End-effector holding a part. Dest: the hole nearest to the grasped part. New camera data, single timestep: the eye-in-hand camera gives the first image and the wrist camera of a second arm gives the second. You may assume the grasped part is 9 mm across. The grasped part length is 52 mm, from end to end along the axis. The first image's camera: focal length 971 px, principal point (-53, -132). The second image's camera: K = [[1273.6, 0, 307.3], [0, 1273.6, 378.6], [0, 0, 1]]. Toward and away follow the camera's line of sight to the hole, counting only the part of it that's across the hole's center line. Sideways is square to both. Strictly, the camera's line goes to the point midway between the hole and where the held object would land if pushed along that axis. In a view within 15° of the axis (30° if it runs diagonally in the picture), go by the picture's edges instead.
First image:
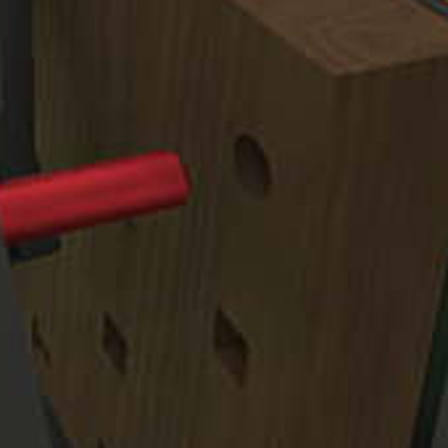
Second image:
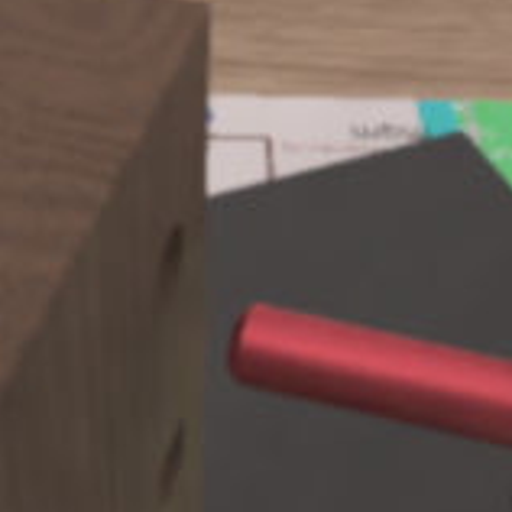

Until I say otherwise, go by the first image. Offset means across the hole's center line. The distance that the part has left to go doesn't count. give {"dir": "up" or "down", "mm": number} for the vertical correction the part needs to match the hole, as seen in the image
{"dir": "down", "mm": 1.0}
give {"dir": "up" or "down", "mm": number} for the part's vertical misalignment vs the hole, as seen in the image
{"dir": "up", "mm": 1.0}
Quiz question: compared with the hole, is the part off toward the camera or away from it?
Away from it
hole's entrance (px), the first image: (251, 167)
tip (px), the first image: (180, 175)
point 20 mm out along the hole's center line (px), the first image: (134, 193)
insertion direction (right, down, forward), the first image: [0.95, -0.10, 0.29]
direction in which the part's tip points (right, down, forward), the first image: [0.95, -0.10, 0.29]
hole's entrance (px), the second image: (170, 268)
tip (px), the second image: (234, 341)
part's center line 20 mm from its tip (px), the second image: (415, 383)
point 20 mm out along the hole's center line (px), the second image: (348, 308)
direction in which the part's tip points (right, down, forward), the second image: [-0.97, -0.22, 0.10]
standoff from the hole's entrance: 8.9 mm
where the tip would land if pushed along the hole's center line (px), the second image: (155, 323)
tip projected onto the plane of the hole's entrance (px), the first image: (229, 165)
